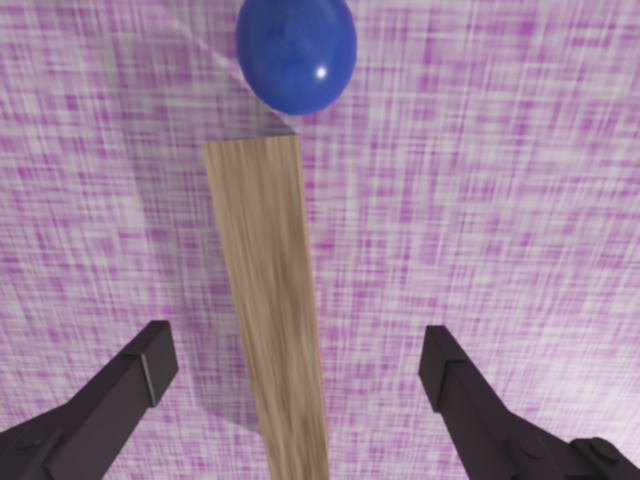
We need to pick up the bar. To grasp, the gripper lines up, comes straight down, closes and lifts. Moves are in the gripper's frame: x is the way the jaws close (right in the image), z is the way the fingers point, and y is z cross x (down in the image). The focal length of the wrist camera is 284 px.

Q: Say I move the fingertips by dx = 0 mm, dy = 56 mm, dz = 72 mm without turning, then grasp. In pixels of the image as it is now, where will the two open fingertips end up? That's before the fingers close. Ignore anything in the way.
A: (241, 339) and (374, 342)

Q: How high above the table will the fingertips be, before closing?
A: 11 mm

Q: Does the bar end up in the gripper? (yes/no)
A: yes
